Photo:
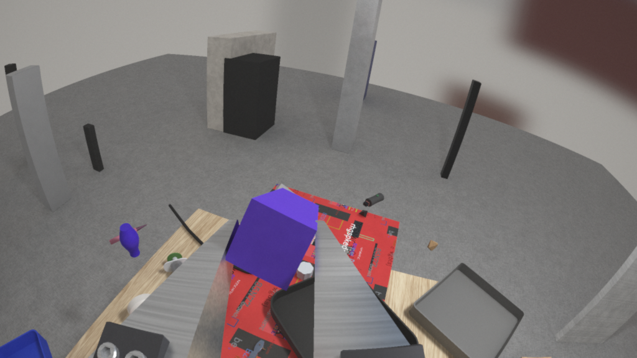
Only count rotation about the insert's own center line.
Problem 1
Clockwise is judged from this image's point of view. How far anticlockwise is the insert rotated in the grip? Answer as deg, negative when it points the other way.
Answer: -26
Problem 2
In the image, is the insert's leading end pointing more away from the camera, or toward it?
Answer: away
